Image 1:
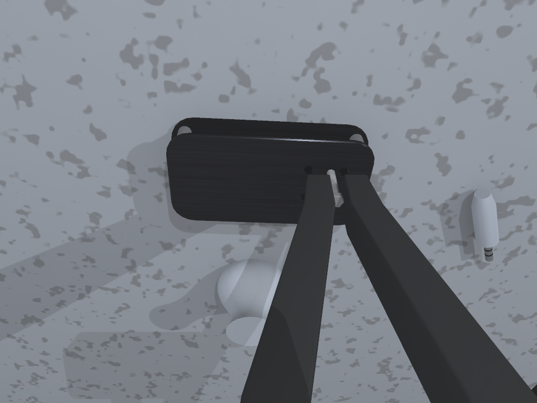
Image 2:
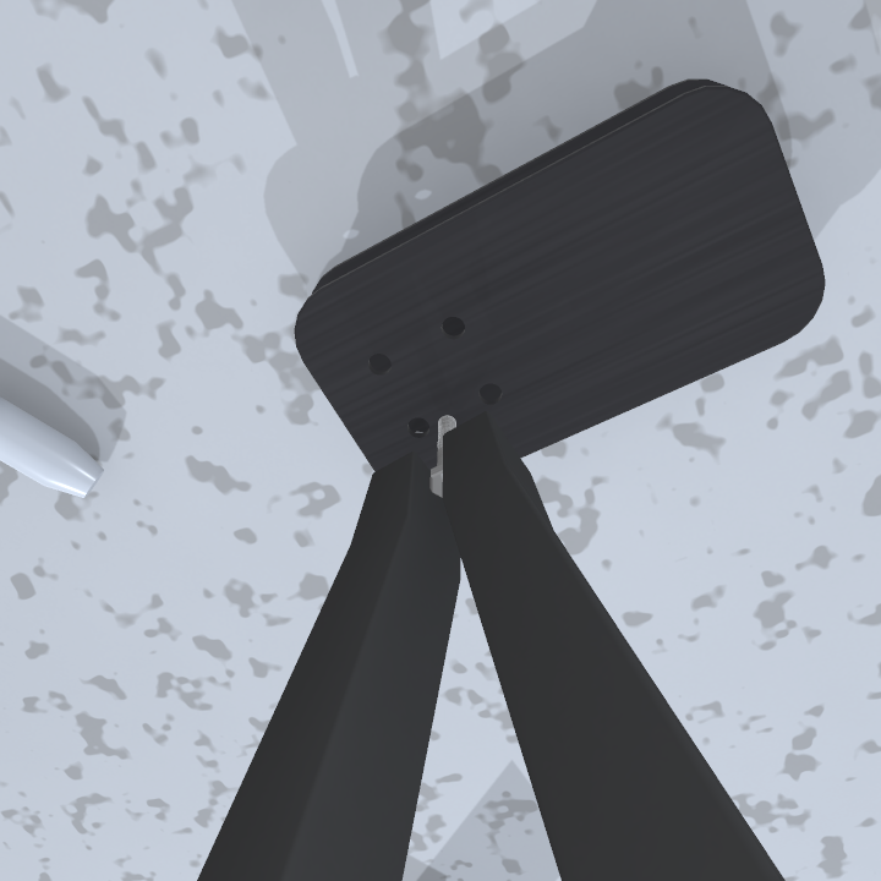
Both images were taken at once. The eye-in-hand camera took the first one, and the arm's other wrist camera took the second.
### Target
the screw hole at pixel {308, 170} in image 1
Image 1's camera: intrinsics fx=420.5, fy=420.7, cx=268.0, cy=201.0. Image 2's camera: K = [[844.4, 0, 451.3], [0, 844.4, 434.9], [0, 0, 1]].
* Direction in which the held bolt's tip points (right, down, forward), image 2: [0.00, -0.48, 0.88]
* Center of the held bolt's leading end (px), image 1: (330, 172)
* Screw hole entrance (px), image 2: (490, 394)
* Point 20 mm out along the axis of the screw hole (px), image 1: (313, 203)
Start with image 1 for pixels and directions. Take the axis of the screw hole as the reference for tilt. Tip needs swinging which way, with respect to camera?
Toward the camera.
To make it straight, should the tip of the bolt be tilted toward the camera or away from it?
The tip should be tilted 4° toward the camera.
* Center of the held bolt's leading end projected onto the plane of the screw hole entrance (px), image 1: (330, 169)
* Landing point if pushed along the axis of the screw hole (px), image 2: (448, 417)
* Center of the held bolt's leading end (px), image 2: (447, 423)
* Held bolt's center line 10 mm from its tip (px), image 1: (333, 187)
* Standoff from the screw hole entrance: 1.9 mm
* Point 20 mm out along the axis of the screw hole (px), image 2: (488, 452)
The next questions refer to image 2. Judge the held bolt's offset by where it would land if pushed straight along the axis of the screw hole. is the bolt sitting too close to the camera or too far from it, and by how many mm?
too far from the camera, 4.9 mm
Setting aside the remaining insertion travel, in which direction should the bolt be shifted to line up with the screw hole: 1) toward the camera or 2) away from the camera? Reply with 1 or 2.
1
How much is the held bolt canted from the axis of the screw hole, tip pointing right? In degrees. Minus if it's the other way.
-3
